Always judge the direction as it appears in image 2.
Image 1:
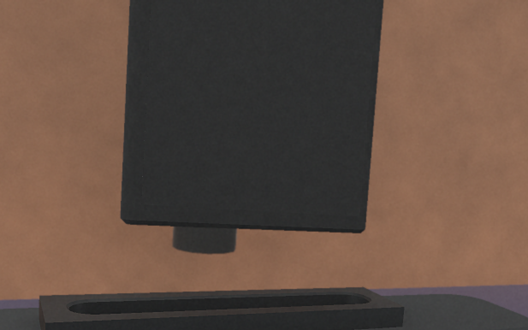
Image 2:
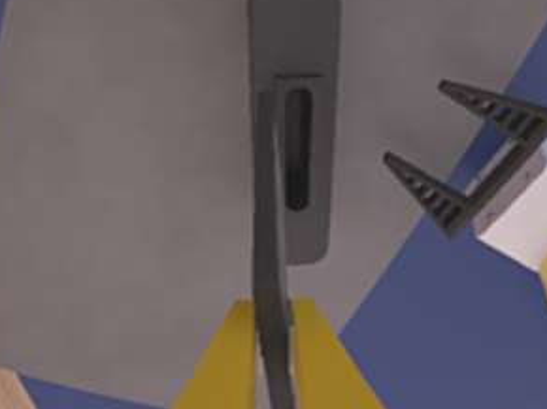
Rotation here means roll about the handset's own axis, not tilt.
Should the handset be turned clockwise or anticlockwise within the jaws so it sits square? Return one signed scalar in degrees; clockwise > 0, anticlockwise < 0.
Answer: +4
